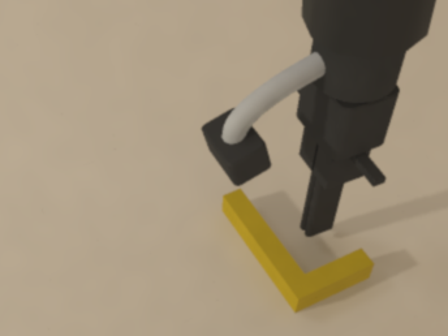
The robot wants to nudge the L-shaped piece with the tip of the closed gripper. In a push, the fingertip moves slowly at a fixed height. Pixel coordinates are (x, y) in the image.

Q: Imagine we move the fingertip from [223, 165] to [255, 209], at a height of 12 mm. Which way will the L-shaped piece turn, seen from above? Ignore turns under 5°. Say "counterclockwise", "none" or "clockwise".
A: none
